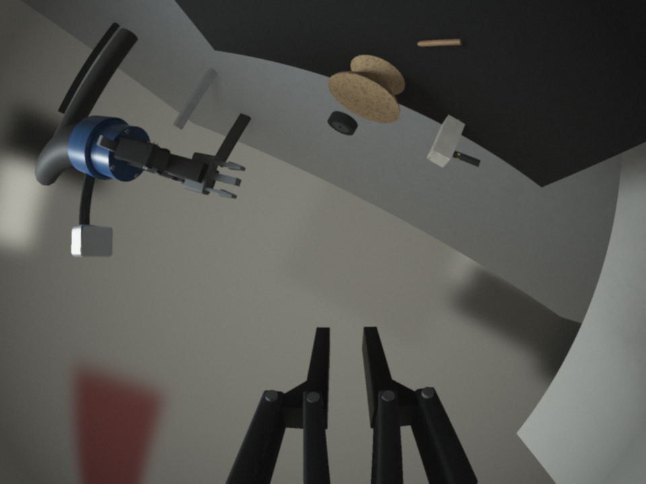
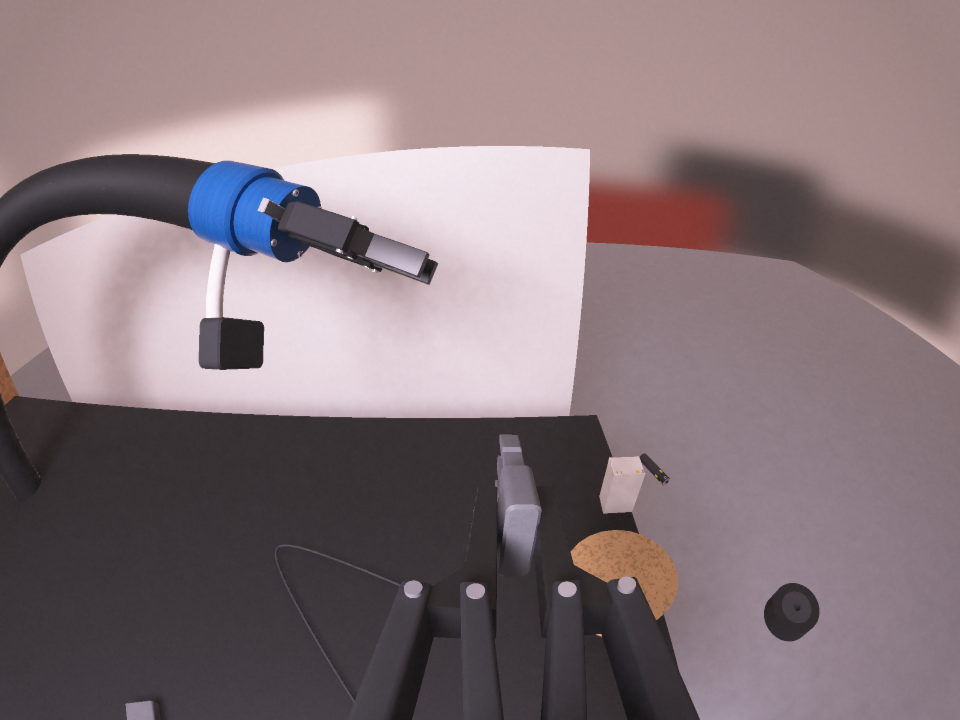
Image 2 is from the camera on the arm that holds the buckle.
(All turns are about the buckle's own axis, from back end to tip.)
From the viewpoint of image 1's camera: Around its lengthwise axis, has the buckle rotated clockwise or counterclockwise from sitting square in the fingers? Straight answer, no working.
counterclockwise

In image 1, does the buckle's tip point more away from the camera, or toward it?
toward
